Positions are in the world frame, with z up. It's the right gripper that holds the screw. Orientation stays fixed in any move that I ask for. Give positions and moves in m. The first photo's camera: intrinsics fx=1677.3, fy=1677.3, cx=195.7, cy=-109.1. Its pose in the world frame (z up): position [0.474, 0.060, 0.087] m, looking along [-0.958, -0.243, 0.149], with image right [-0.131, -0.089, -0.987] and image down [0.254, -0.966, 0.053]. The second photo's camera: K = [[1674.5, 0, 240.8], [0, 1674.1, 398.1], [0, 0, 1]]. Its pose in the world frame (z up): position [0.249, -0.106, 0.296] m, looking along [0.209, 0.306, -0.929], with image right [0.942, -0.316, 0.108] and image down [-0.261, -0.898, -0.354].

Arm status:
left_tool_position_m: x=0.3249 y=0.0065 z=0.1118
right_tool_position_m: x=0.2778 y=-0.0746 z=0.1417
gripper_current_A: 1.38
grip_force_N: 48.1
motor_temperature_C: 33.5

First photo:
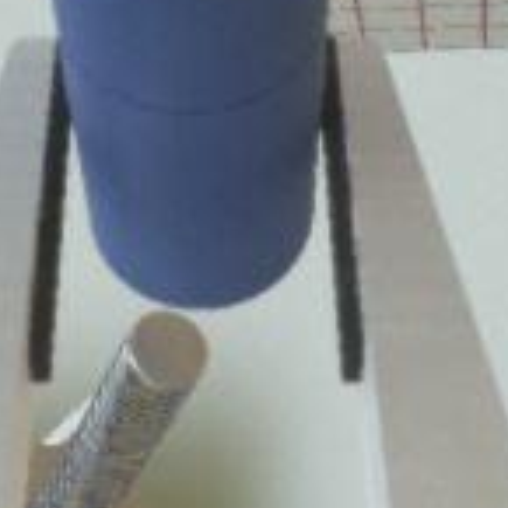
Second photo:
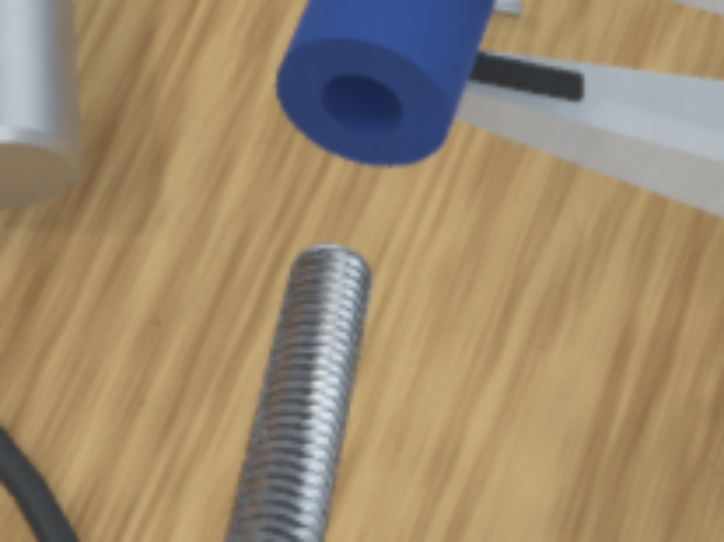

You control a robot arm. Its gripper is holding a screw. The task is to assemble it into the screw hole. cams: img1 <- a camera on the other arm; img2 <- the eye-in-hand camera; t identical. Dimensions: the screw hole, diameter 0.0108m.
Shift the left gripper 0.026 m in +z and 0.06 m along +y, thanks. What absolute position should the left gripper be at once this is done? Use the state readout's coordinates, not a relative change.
x=0.3249 y=0.0665 z=0.1378
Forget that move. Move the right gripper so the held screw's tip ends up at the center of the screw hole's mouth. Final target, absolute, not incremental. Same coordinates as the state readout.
x=0.2919 y=-0.0503 z=0.1339
